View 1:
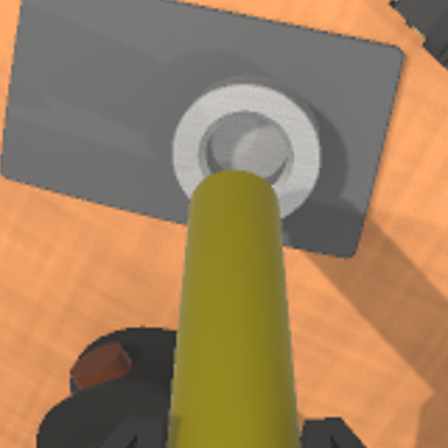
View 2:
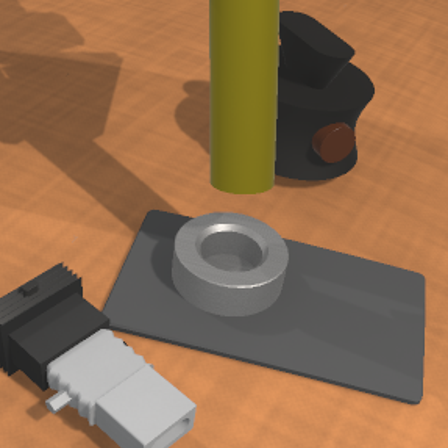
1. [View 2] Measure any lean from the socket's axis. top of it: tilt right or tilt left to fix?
right
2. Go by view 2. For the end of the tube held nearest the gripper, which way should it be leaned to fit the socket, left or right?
right
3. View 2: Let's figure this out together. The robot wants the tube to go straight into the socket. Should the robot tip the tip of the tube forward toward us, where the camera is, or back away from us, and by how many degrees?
Back away from us, 13 degrees.
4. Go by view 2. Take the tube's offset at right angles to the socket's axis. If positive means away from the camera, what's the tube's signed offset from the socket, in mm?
+4.8 mm
